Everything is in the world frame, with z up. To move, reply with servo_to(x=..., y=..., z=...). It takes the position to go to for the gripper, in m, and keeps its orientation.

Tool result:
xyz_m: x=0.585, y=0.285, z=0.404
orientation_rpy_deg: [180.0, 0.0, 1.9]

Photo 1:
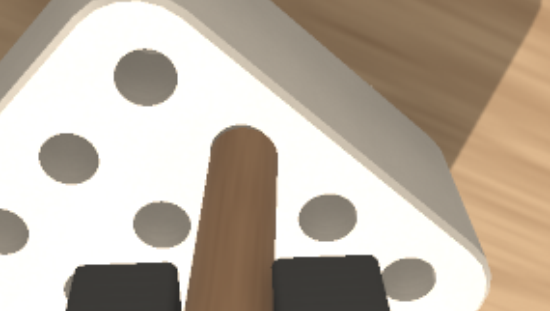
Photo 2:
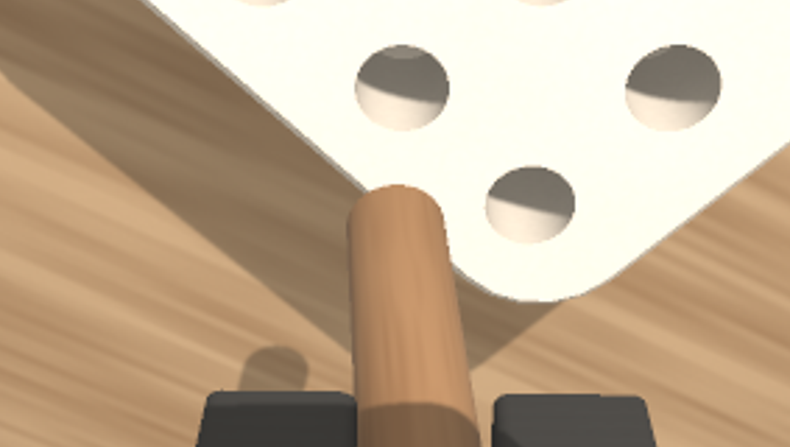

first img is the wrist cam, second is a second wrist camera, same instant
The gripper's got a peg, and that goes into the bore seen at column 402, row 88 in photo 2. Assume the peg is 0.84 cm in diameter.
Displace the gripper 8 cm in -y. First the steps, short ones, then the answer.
Now at x=0.585, y=0.285, z=0.404
Move by x=0.000, y=-0.080, z=0.000
x: 0.585 + 0.000 = 0.585
y: 0.285 - 0.080 = 0.205
z: 0.404 + 0.000 = 0.404
So: servo_to(x=0.585, y=0.205, z=0.404)
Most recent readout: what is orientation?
[180.0, 0.0, 1.9]
